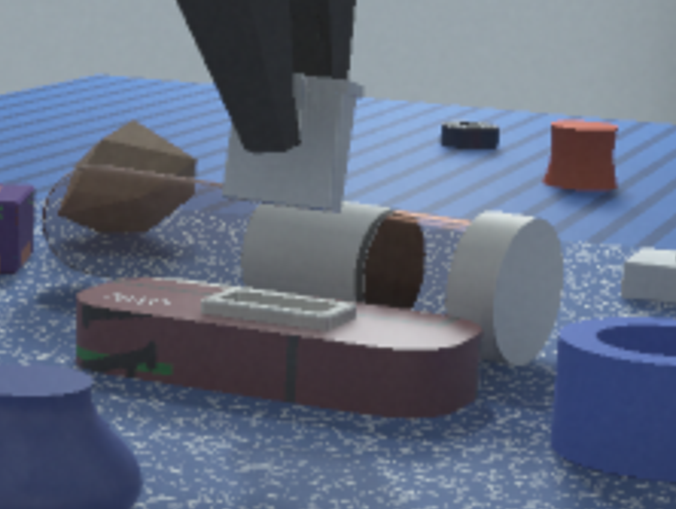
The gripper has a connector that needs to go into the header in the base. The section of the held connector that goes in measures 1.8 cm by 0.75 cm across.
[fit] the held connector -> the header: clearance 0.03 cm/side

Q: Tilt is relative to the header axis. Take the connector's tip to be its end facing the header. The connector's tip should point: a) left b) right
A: b
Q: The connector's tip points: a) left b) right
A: a
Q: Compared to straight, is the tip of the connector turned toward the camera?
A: Yes
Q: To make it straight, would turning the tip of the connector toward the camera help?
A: No
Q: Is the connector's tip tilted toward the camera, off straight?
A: Yes.
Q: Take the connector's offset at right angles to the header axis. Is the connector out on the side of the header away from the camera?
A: No
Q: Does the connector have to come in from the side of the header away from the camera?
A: No
